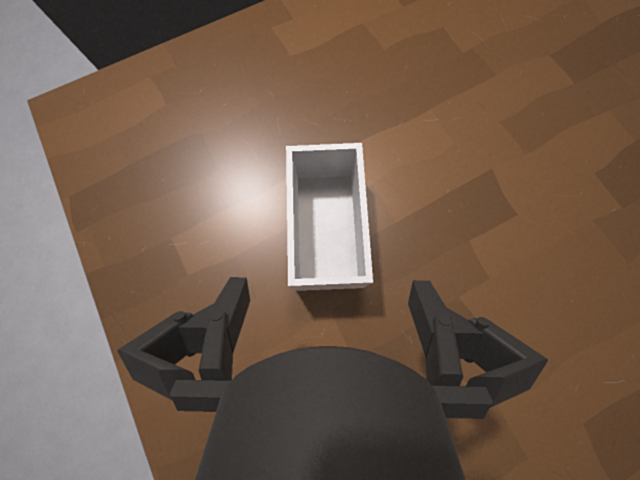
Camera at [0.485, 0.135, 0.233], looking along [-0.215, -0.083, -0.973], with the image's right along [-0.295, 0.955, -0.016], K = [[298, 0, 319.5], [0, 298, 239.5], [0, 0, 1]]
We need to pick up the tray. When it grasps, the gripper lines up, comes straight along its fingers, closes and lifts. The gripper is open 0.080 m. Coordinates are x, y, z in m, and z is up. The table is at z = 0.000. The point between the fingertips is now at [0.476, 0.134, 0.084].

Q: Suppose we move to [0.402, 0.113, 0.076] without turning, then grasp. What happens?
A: The fingers miss it, and close on air.

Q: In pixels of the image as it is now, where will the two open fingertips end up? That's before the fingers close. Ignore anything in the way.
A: [262, 158] and [400, 160]

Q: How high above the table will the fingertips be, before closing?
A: 0.076 m
